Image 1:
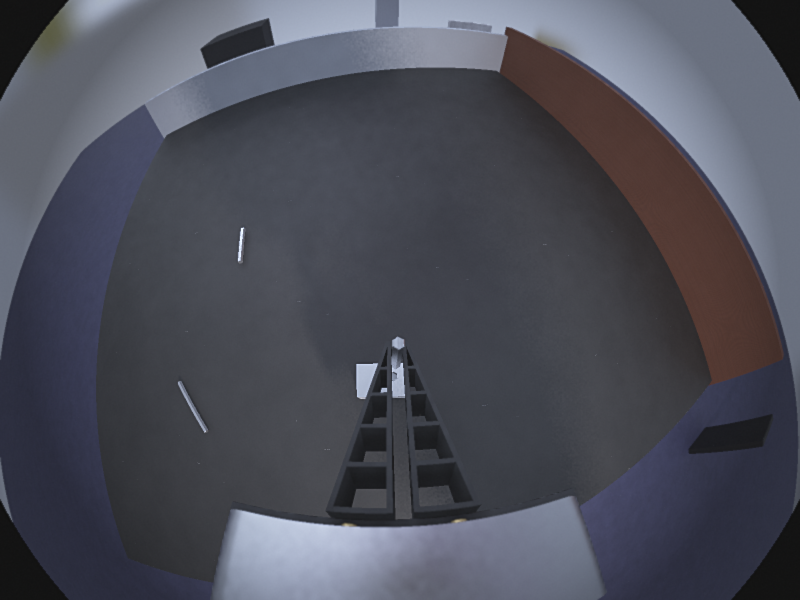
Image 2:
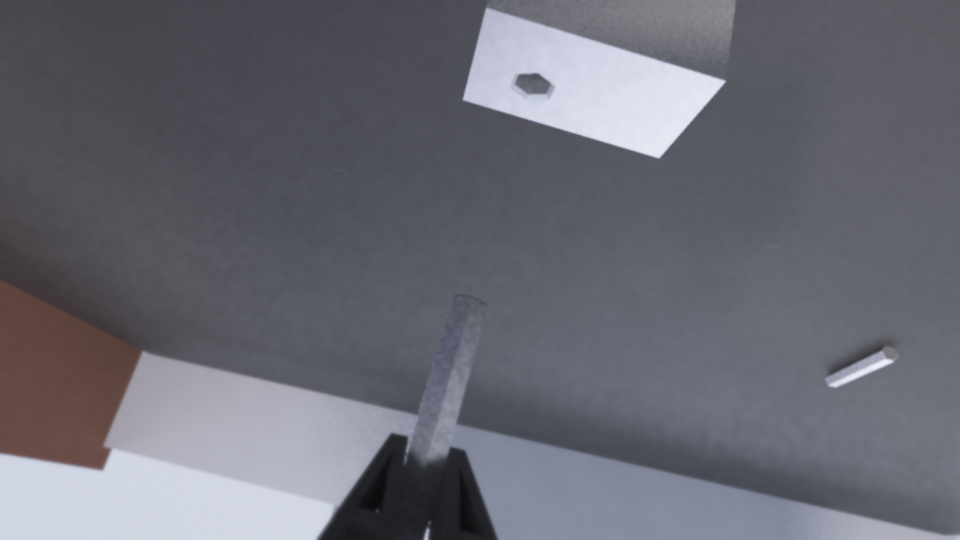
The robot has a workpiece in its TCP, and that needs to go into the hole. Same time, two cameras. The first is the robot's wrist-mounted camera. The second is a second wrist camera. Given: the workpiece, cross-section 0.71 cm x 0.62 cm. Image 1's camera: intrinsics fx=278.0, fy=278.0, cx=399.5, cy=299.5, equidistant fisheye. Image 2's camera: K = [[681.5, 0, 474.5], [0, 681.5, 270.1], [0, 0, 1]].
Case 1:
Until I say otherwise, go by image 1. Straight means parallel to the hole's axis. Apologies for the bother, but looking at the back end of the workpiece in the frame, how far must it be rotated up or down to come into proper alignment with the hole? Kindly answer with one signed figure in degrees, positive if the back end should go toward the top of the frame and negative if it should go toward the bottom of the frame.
-2°
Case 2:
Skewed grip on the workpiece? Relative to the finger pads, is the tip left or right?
Left
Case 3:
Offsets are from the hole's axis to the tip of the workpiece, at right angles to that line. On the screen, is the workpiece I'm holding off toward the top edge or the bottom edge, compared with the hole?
top
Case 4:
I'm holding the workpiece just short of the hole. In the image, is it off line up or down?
up
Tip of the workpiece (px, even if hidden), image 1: [395, 364]
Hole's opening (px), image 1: [393, 375]
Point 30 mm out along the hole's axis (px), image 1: [393, 370]
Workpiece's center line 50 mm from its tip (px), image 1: [398, 344]
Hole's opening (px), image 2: [532, 87]
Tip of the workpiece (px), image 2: [469, 300]
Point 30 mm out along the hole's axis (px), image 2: [499, 223]
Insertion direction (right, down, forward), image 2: [0.23, -0.91, 0.34]
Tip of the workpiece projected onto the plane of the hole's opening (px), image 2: [522, 89]
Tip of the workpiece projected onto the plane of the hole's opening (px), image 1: [395, 373]
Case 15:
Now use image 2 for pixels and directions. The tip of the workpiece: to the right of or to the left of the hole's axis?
Left
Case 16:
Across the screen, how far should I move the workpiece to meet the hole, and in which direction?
1.7 mm to the right
